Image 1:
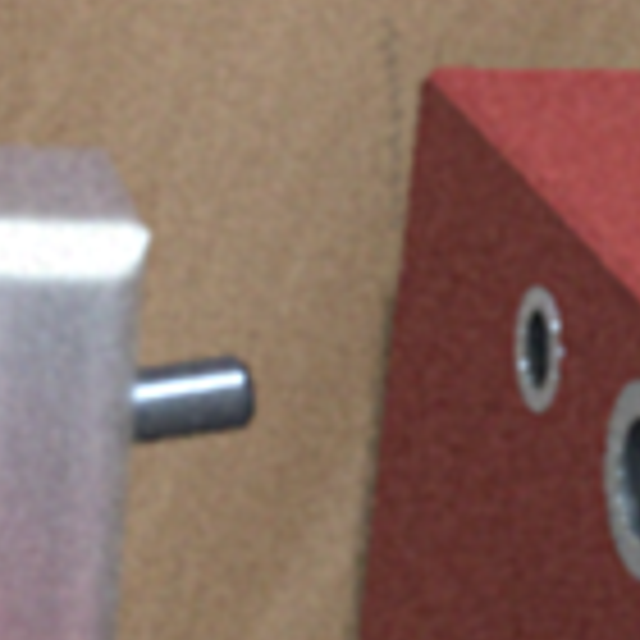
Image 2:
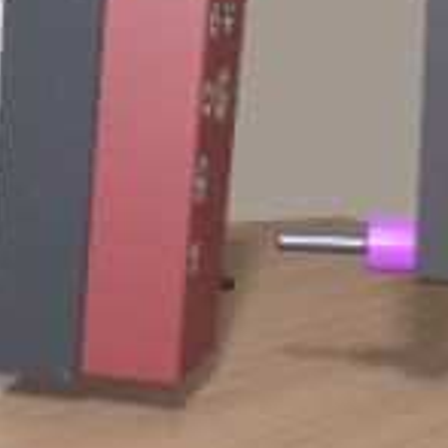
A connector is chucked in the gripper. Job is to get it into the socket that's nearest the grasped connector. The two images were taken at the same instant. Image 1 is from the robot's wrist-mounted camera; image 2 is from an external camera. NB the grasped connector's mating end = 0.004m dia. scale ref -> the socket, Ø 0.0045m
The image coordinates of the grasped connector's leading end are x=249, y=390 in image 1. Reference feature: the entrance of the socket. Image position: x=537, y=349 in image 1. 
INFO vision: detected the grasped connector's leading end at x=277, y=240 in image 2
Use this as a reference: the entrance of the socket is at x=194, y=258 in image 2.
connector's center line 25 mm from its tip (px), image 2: x=402, y=246
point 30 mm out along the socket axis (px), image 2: x=341, y=273
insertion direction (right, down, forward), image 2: [-0.96, -0.13, 0.23]
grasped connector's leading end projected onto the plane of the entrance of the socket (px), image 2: x=197, y=232
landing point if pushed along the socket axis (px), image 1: x=568, y=395
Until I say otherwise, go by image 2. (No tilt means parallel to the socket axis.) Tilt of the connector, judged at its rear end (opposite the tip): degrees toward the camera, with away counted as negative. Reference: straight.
-9.1°
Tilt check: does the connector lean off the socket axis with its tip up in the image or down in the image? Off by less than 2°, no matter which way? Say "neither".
down
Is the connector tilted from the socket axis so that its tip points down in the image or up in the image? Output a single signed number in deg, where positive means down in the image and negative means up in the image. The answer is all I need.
3.1
